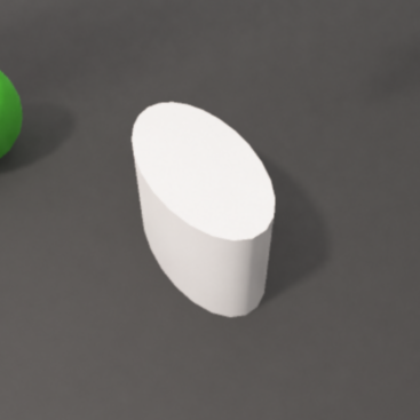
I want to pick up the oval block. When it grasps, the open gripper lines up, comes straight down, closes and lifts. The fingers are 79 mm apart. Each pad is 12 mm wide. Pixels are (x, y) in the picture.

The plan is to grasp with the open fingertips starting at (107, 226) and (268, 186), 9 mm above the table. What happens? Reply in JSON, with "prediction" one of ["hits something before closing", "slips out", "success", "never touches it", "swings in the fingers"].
{"prediction": "success"}
